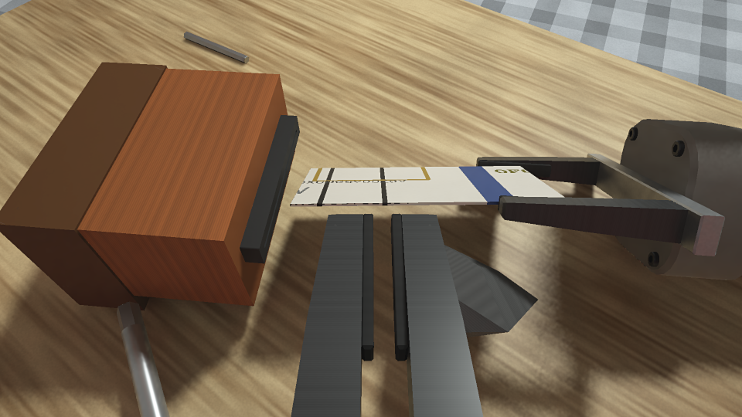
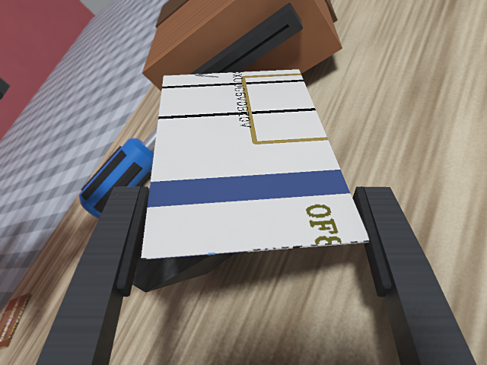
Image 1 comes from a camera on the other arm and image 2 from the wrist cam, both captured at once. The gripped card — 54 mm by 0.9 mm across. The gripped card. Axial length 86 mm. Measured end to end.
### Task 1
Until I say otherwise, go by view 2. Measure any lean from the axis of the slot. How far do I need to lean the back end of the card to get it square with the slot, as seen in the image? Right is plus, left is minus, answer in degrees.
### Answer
-5°
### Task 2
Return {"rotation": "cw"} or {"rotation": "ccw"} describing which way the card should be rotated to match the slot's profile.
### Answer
{"rotation": "ccw"}
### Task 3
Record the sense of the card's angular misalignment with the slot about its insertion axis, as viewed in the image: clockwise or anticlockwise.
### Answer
clockwise
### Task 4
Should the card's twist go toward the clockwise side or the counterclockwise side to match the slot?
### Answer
counterclockwise
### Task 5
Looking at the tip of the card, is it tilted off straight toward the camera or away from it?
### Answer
Away
